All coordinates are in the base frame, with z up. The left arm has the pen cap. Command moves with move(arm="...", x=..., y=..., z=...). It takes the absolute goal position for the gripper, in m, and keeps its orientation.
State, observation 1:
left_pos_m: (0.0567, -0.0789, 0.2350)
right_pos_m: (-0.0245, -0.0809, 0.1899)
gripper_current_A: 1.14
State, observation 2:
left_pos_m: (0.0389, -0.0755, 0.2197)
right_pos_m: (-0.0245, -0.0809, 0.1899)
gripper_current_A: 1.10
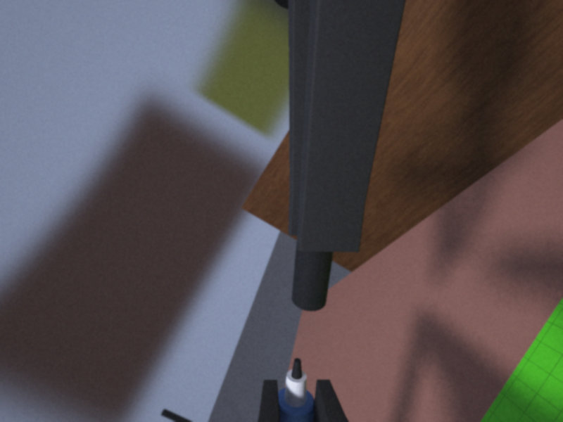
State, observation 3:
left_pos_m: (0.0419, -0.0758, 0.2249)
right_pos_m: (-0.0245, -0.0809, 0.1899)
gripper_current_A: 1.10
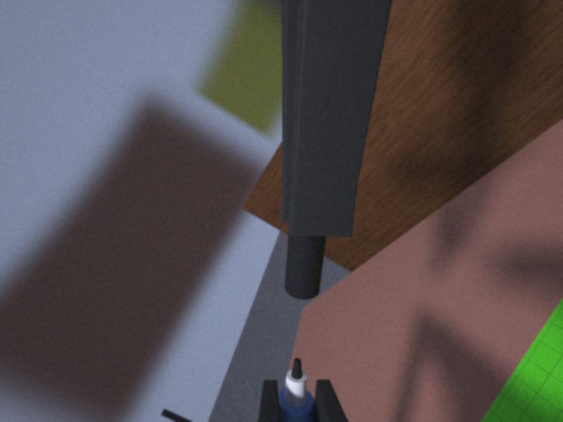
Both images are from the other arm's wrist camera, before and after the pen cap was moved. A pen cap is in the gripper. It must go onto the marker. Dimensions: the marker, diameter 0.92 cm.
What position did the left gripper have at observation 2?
(0.0389, -0.0755, 0.2197)
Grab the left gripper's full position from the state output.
(0.0419, -0.0758, 0.2249)
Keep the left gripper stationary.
move(arm="left", x=0.0419, y=-0.0758, z=0.2249)
